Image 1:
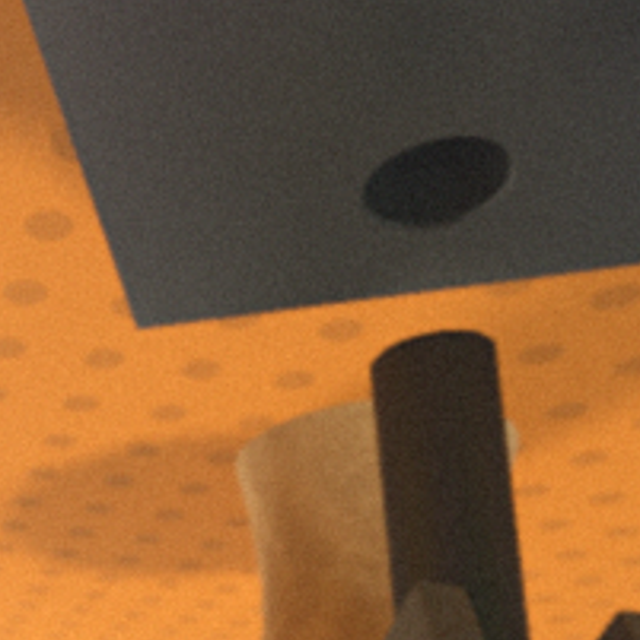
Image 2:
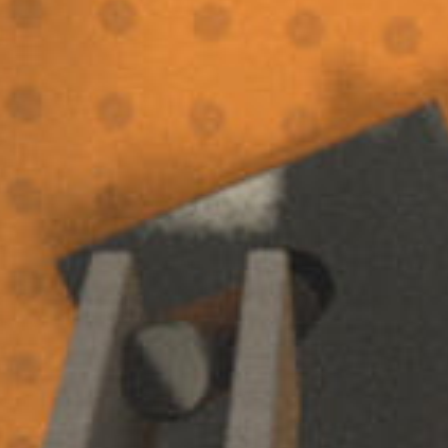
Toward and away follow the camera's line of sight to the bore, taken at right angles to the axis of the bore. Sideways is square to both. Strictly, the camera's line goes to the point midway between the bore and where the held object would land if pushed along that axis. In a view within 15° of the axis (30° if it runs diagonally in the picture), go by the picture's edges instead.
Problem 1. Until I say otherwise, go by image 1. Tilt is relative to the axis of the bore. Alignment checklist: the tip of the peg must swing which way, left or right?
right
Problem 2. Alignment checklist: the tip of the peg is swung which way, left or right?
left
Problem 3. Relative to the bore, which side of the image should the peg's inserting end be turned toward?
Right
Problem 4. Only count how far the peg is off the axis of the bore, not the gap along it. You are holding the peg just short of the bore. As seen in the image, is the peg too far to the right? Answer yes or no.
No
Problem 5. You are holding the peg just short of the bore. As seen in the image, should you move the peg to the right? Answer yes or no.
Yes
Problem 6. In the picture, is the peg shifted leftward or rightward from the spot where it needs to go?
It's shifted leftward.
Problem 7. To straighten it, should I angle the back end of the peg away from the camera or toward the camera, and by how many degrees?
Toward the camera, 8 degrees
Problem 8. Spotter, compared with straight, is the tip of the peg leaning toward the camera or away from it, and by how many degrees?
Toward the camera, 8°
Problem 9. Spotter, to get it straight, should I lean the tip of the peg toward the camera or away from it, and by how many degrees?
Away from the camera, 8°
